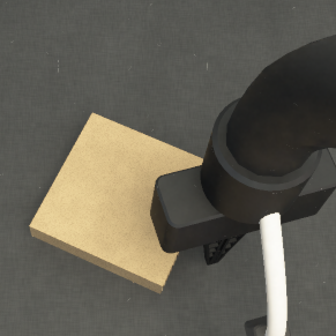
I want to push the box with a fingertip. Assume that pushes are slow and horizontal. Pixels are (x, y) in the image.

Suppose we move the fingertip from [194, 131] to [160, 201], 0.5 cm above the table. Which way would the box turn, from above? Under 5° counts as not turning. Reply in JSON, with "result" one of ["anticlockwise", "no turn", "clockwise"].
{"result": "clockwise"}
